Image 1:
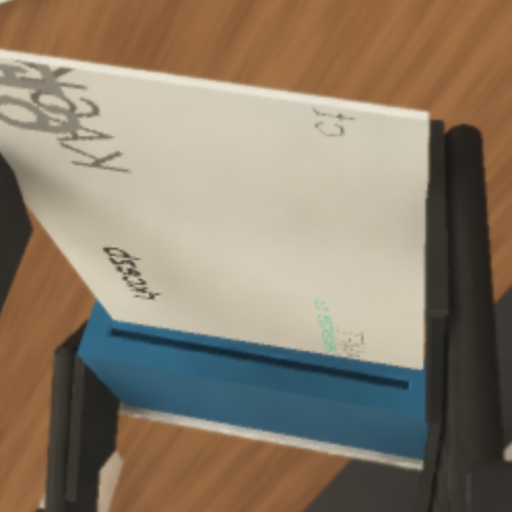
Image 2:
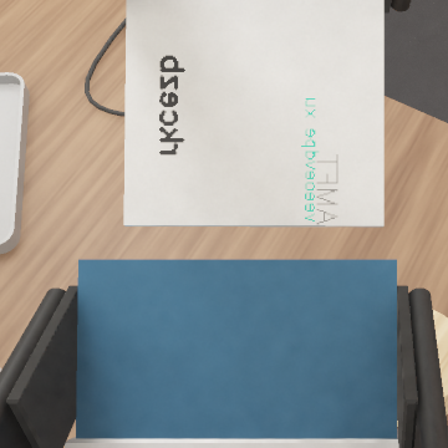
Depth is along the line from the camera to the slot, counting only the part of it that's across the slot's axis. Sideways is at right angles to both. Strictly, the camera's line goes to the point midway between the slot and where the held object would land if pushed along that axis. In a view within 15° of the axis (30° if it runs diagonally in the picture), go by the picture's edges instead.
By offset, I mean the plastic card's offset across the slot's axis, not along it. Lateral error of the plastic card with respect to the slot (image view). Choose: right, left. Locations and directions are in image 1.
Right
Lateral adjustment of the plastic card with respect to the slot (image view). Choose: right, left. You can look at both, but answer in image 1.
Left
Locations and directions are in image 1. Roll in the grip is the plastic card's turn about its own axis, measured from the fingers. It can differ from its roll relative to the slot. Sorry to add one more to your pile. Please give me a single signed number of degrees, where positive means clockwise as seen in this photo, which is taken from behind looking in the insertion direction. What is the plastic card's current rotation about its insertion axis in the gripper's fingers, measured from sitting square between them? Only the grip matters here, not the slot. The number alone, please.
9
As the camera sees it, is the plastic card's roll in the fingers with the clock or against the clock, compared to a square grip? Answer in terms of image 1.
with the clock
